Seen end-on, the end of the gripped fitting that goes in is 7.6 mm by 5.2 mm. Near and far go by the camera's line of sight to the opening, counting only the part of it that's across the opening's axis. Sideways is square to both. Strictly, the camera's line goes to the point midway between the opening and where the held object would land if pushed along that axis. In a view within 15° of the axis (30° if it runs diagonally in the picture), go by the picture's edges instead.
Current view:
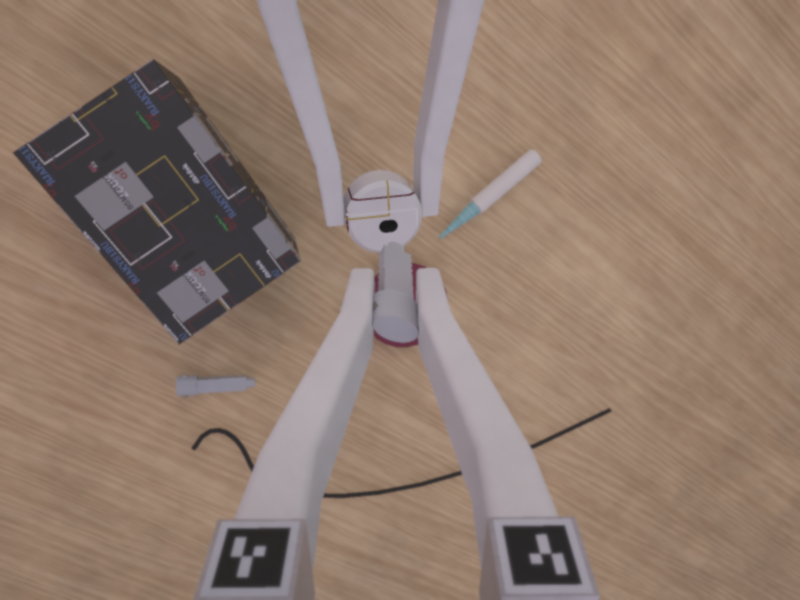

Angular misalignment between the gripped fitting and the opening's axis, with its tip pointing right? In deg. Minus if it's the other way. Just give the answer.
9.8
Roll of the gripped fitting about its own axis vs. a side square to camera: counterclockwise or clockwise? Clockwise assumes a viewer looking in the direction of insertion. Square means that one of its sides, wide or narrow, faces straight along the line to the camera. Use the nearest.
Clockwise
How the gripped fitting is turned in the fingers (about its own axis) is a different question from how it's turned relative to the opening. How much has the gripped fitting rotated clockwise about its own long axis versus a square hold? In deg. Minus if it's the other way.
23.0
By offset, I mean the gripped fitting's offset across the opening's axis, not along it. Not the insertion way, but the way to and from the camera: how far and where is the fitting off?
1.5 mm too far from the camera
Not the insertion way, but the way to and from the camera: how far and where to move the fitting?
1.5 mm closer to the camera
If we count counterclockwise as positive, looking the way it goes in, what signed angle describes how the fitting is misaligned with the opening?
-24.8°
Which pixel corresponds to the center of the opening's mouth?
[388, 226]
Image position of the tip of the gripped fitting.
[395, 247]
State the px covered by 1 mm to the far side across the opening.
2.1
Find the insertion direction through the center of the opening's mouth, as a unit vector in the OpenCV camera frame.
[-0.19, -0.50, 0.84]
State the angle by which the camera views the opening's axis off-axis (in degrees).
25.3°
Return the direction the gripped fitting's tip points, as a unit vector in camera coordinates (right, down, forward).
[-0.01, -0.52, 0.85]
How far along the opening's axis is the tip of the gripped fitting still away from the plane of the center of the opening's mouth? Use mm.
18.4 mm
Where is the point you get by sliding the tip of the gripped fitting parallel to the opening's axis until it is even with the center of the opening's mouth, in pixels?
[387, 230]
